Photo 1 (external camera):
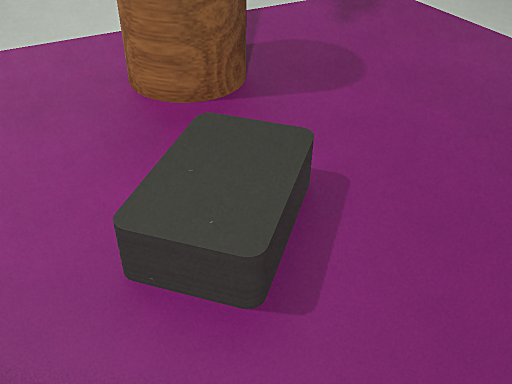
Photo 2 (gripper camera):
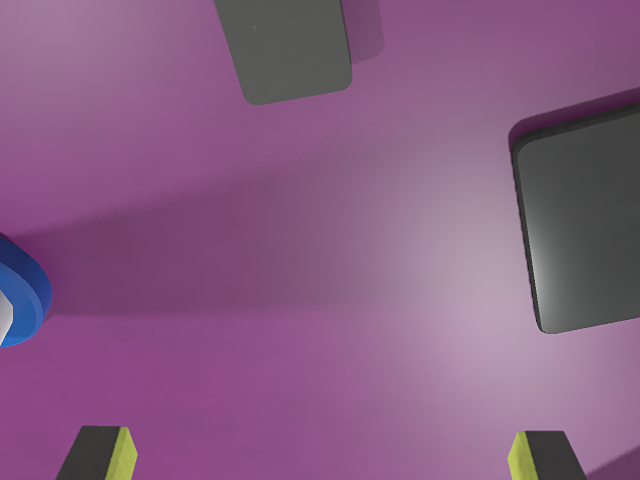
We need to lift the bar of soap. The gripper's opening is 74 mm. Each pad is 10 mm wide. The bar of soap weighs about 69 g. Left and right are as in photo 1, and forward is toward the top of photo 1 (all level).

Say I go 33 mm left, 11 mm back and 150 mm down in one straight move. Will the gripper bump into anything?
No
